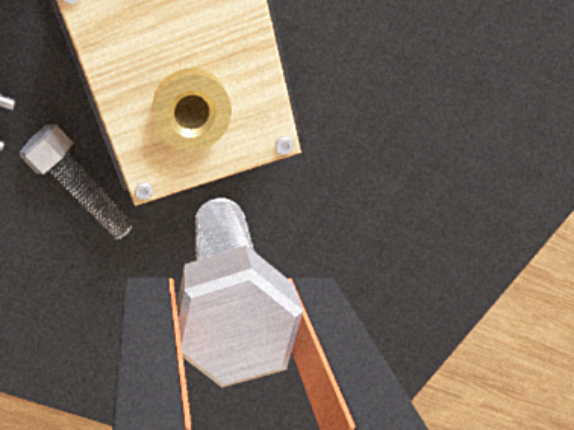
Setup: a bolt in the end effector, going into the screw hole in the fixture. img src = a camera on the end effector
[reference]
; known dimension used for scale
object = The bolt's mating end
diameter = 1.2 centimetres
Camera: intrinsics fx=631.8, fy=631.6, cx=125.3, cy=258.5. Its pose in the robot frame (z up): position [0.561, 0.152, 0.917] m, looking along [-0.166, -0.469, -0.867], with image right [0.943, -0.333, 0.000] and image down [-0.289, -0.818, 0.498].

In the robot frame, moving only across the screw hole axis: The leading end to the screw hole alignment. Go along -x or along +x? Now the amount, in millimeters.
1 mm +x
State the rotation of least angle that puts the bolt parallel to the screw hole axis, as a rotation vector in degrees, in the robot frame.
[10, 2, 0]
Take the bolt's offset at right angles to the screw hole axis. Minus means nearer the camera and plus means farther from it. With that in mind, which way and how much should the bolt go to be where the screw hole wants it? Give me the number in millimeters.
-3 mm
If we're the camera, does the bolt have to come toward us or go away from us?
toward us
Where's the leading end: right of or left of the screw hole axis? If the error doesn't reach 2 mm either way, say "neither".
neither
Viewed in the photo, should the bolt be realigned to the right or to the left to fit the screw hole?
Right
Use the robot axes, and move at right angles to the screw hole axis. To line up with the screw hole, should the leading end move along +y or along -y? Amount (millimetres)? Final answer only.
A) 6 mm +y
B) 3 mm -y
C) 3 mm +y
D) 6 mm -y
C
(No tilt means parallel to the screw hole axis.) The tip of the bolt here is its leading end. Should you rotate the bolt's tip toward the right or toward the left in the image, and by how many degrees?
Toward the left, 2°
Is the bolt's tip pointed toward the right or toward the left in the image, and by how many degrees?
Toward the right, 2°
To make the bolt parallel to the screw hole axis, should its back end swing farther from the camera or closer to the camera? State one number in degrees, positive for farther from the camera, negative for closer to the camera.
10
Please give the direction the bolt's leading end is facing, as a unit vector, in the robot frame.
[0.04, -0.17, -0.98]
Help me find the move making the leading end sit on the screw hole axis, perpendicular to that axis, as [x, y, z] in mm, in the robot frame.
[1.2, 2.8, 0.0]
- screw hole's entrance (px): (192, 114)
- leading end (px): (219, 221)
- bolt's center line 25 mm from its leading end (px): (225, 258)
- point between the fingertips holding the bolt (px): (227, 300)
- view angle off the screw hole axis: 18°
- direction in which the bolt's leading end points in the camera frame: [0.09, -0.36, 0.93]
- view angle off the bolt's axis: 18°
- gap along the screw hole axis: 77 mm
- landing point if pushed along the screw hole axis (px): (191, 122)
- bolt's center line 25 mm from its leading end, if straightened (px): (235, 274)
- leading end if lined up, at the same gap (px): (221, 209)
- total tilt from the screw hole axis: 10°
